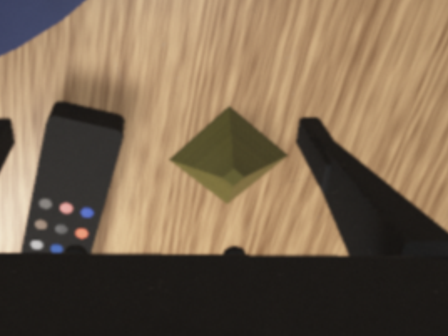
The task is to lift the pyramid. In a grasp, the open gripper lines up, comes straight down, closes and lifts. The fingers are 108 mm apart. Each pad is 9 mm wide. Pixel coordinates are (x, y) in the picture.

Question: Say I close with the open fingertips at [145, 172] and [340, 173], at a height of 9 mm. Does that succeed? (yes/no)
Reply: no
